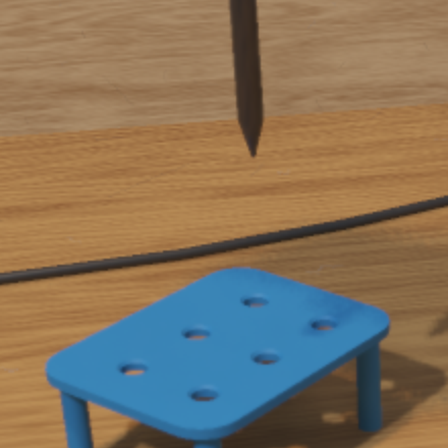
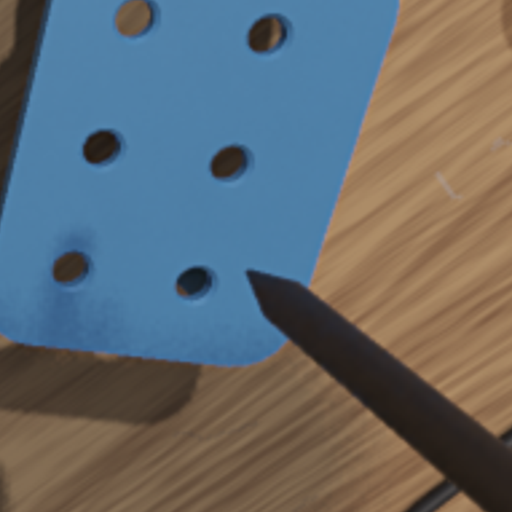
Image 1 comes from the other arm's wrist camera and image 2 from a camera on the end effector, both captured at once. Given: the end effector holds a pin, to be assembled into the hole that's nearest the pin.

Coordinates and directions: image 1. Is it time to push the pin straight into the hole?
Yes. It's lined up and straight, so push it straight in.
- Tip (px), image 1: (253,157)
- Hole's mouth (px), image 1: (266,356)
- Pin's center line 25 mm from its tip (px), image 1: (243,17)
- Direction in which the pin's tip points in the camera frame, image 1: [-0.01, 0.83, 0.56]
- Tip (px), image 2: (248,272)
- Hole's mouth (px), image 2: (103,150)
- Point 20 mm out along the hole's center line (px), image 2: (165,202)
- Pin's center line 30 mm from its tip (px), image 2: (436,428)
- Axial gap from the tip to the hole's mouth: 40 mm
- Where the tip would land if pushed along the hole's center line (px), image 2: (103,150)
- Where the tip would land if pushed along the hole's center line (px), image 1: (266,356)
